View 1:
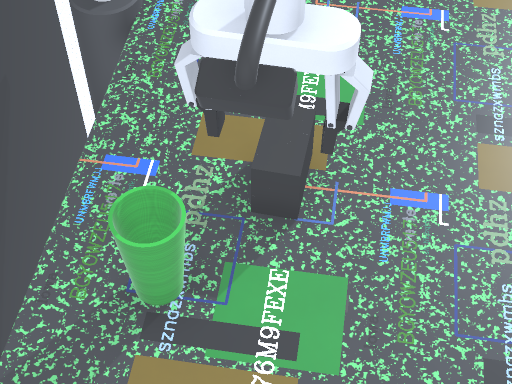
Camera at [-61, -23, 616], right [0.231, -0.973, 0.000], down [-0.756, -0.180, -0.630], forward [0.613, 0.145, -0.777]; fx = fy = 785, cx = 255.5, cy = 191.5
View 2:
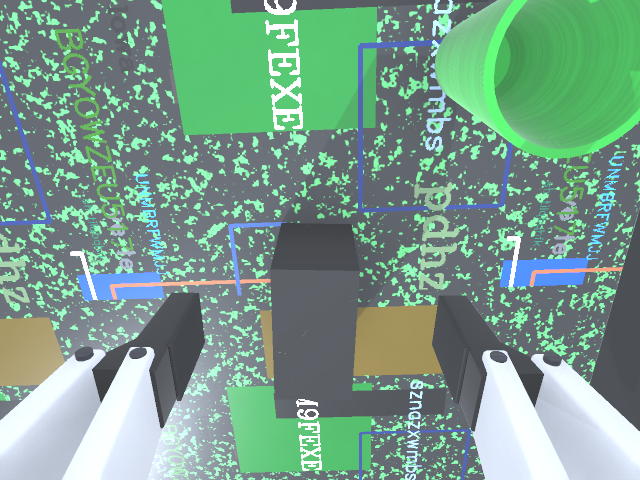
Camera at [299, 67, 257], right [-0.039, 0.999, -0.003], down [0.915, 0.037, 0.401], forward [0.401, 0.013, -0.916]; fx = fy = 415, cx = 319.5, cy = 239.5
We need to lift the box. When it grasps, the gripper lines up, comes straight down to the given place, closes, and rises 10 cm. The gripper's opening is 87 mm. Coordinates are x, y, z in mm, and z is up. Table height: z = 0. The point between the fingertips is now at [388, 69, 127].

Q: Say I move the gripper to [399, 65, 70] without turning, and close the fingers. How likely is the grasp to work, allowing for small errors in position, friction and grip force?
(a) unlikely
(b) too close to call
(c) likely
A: a

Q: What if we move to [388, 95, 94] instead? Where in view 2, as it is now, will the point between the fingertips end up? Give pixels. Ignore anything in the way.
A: [375, 278]

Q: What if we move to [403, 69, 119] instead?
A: [317, 340]

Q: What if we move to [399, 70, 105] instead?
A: [318, 313]

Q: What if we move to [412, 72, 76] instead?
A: [322, 302]
